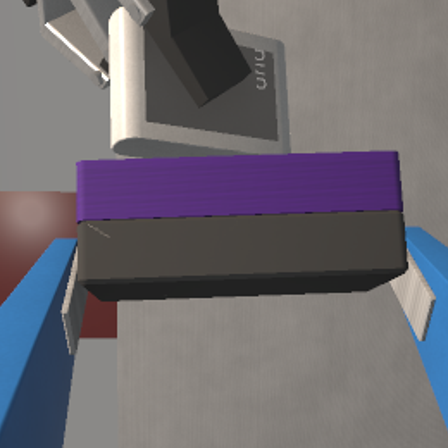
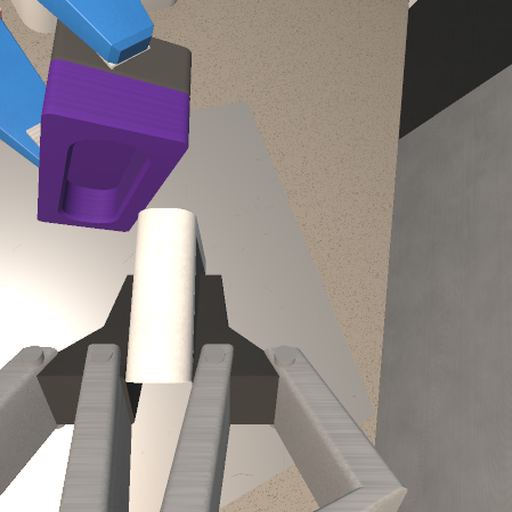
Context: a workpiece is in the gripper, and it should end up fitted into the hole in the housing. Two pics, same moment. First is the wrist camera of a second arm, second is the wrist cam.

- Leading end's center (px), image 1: [205, 157]
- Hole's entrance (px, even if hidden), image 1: [234, 178]
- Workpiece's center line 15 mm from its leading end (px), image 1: [203, 108]
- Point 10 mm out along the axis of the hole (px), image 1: [232, 140]
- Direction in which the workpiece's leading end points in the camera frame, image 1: [0.04, 0.99, -0.13]
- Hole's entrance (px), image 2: [98, 190]
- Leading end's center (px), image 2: [178, 241]
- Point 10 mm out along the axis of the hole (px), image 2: [94, 222]
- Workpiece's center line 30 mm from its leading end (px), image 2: [173, 346]
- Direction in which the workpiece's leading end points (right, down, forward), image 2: [0.00, -0.95, 0.32]
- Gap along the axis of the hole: 14.7 mm
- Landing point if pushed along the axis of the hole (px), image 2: [179, 195]
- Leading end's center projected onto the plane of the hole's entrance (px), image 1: [207, 205]
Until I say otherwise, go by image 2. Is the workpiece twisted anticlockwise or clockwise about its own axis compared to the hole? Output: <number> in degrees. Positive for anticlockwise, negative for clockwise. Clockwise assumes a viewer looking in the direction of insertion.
+24
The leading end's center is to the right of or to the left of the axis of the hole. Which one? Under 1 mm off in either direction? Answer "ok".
Right
